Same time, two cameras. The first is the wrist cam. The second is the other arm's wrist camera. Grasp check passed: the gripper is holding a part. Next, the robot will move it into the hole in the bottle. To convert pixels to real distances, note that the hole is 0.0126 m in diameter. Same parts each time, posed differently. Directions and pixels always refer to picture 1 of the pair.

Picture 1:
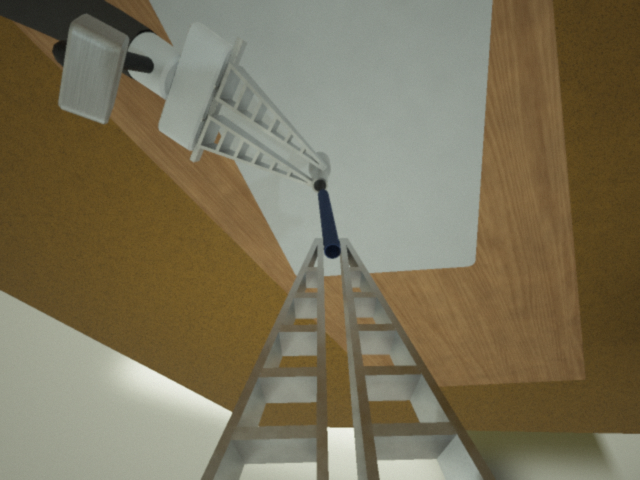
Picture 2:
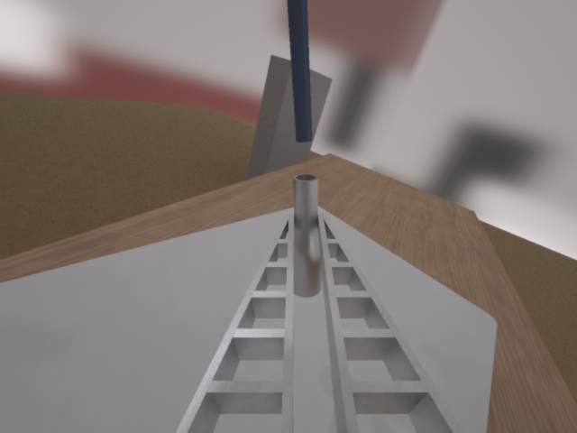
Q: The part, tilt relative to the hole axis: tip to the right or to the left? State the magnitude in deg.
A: 2° left
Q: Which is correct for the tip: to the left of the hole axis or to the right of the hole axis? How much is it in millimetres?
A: 3 mm right
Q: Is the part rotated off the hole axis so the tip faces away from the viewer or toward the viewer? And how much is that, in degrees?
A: 2° away
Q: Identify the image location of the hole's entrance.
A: [319, 185]
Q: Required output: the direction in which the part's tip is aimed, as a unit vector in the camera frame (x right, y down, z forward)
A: [-0.07, -0.45, 0.89]

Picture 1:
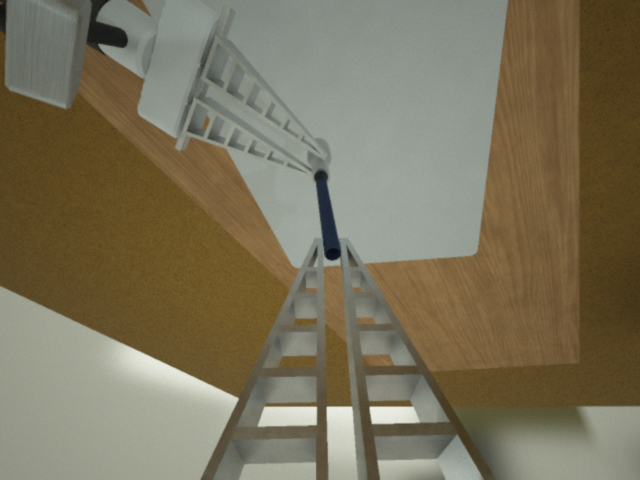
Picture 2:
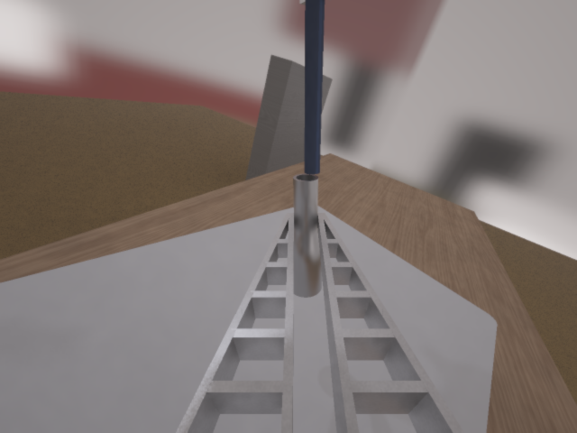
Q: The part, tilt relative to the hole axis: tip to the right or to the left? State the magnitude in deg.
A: 2° left
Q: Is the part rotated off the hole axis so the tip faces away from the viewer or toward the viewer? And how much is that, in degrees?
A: 2° toward
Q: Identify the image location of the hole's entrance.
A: [320, 177]
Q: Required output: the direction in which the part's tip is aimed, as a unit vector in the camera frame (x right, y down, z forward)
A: [-0.08, -0.55, 0.83]

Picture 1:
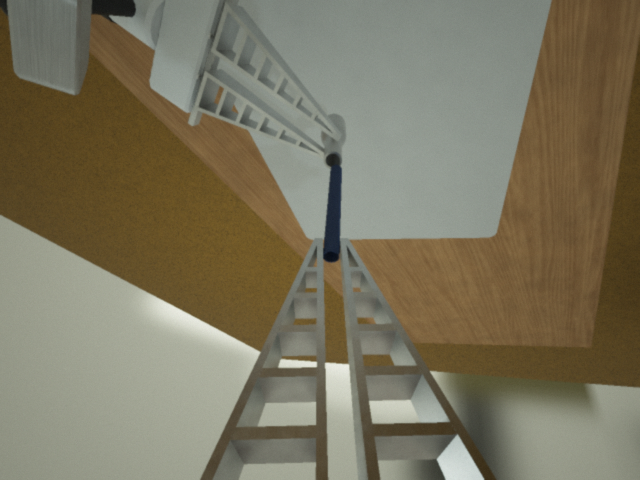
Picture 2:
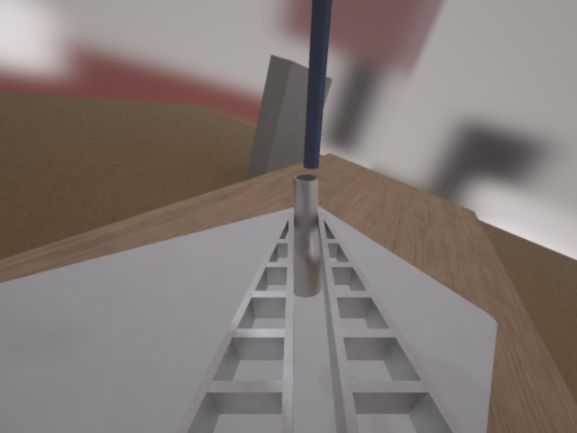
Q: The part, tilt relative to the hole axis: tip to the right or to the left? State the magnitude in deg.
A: 1° right
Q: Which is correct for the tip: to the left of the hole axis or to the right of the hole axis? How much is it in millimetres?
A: 3 mm right
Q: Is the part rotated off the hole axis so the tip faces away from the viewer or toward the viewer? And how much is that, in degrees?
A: 3° toward
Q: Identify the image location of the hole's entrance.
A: [332, 160]
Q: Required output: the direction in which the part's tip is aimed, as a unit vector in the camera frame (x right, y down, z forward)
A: [0.05, -0.67, 0.74]

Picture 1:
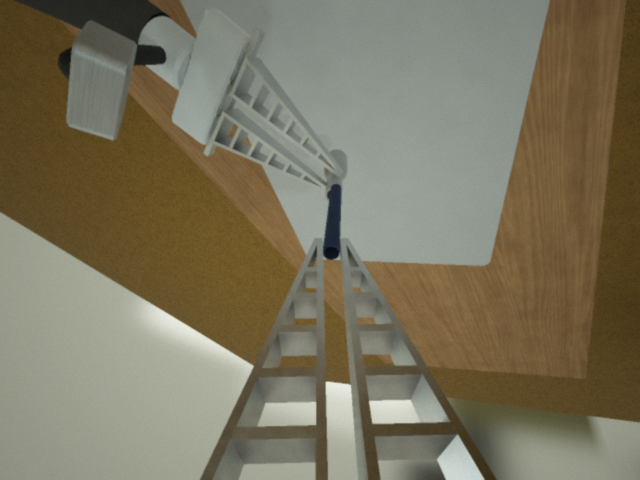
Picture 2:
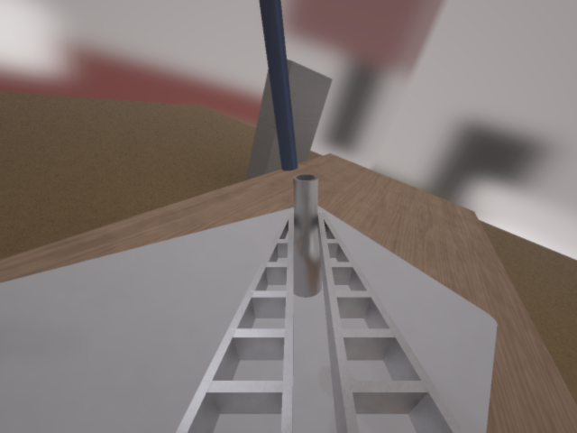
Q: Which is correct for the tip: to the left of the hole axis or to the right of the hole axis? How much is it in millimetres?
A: 2 mm right
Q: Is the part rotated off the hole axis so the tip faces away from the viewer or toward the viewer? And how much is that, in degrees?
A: 6° away
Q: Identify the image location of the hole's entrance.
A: [333, 195]
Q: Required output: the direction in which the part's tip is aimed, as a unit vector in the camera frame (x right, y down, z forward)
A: [0.06, -0.50, 0.86]
